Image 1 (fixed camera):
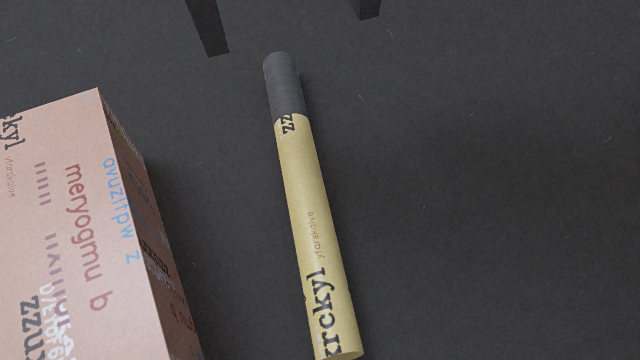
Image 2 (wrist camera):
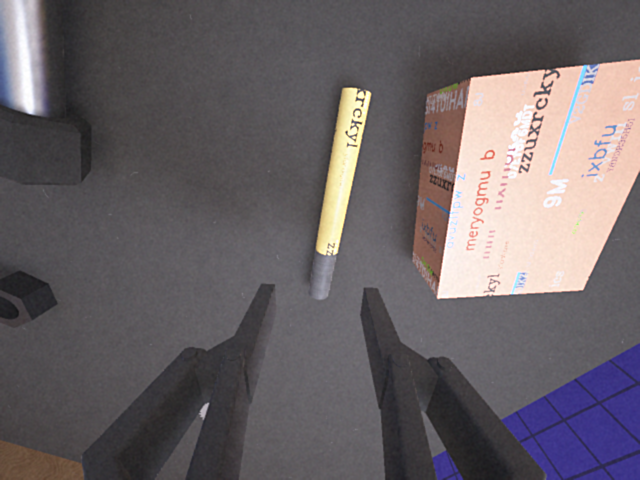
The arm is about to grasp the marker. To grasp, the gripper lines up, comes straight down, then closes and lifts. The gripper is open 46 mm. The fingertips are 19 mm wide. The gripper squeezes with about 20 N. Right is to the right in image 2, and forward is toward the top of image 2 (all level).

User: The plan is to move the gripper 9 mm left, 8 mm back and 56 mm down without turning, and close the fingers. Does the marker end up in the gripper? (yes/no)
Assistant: yes

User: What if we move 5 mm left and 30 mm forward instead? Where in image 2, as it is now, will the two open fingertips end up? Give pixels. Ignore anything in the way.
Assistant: [260, 248] and [355, 252]

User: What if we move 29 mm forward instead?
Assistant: [270, 250] and [366, 253]
